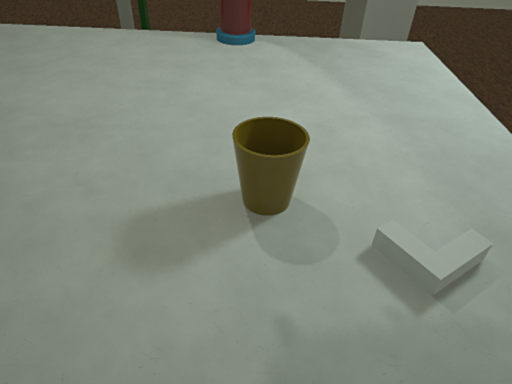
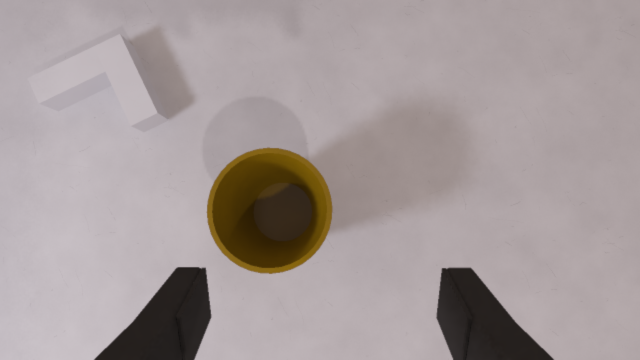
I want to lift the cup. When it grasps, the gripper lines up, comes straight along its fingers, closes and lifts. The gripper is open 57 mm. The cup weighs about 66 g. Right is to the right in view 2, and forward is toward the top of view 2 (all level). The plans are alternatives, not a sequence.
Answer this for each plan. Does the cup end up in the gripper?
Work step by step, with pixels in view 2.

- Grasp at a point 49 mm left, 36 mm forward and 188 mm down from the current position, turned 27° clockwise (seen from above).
Open fingertips: (221, 175) and (290, 211)
Their height above the table: 54 mm
Way in: clear.
The fingers overlap it by 40 mm from their tips.
Width at the pads: 7 mm
Once gripped, the pads press on it about 10° from head-on.
Weight: about 66 g
Center of mass: (277, 211)
The pads can hold that.
Answer: Yes.

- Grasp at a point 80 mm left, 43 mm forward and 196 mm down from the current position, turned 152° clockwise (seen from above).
Open fingertips: (182, 202) and (250, 167)
Their height above the table: 47 mm
Way in: a finger hits the cup at (256, 163).
Answer: No.
